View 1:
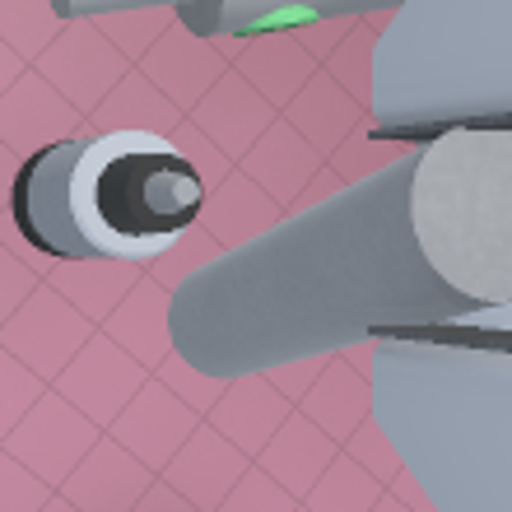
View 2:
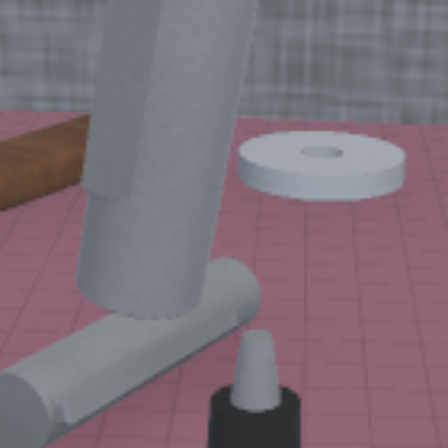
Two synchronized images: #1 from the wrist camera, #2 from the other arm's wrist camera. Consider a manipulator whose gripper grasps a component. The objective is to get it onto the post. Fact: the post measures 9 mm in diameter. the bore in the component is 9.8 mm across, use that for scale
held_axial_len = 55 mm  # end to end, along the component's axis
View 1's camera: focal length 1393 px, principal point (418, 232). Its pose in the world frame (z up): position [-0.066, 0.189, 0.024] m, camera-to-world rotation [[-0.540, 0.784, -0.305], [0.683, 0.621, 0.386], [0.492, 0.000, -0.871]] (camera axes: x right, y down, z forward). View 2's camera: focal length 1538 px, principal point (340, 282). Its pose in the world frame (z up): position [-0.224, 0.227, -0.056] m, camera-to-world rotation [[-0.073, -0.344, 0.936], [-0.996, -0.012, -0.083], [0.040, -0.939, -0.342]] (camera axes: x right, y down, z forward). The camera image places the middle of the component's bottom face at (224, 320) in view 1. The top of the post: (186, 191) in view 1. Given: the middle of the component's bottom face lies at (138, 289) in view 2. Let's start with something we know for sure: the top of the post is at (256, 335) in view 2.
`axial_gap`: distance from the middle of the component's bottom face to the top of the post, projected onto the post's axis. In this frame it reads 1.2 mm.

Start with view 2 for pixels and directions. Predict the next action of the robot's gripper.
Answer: Tilt the component's tail end 9° to the left and 6° away from the viewer, pivoting on its leading end. Shift the component 10.6 mm to the right and 7.9 mm toward the viewer. Then push it straight on.
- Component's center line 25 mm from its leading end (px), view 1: (317, 282)
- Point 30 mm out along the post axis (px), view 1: (316, 181)
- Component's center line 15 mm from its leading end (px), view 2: (164, 139)
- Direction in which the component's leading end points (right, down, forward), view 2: [-0.20, 0.88, 0.42]
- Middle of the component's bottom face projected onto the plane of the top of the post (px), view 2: (138, 302)
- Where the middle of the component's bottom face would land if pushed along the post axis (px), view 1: (220, 319)
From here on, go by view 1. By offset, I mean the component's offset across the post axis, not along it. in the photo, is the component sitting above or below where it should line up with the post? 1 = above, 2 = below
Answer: 2
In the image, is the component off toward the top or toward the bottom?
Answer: Bottom
